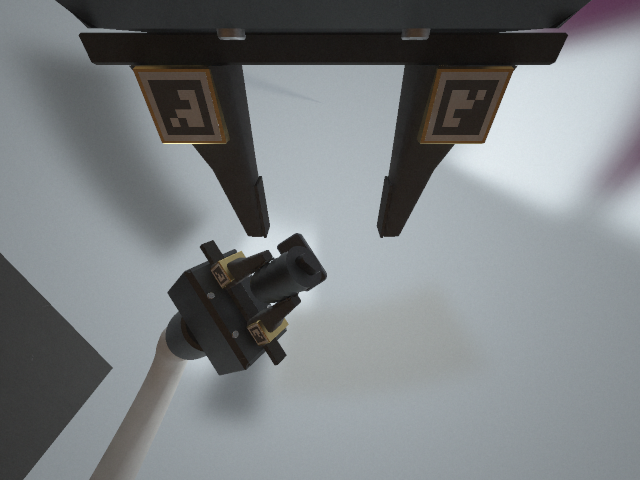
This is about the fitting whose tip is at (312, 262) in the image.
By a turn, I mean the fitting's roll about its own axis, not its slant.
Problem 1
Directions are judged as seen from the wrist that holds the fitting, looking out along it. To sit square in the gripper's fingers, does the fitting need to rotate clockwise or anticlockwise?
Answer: Anticlockwise
